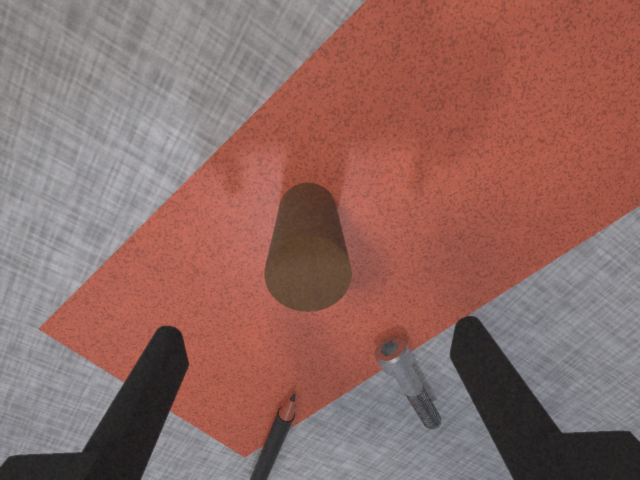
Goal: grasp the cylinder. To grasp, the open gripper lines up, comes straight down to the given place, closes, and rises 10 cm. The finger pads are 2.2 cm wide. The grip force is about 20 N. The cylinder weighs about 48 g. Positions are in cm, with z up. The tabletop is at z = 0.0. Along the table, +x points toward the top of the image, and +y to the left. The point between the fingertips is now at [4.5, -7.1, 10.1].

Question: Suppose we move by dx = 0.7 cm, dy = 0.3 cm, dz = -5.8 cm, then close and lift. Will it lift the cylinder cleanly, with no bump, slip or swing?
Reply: Yes.

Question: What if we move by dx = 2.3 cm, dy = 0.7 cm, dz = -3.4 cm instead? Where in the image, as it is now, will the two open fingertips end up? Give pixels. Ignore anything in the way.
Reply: [186, 249] and [412, 243]

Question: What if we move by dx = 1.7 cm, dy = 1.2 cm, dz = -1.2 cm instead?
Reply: [158, 288] and [415, 281]

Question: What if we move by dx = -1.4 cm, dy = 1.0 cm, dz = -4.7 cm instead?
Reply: [202, 302] and [392, 297]

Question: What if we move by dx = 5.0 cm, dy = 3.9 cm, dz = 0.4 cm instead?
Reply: [19, 226] and [353, 218]

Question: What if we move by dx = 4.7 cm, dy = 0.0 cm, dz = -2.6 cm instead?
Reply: [188, 202] and [444, 196]

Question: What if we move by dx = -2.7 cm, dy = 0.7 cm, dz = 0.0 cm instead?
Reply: [180, 397] and [421, 388]

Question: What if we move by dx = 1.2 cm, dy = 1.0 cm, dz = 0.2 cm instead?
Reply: [151, 322] and [430, 314]

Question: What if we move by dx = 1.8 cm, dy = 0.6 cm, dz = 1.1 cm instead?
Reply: [149, 327] and [454, 317]
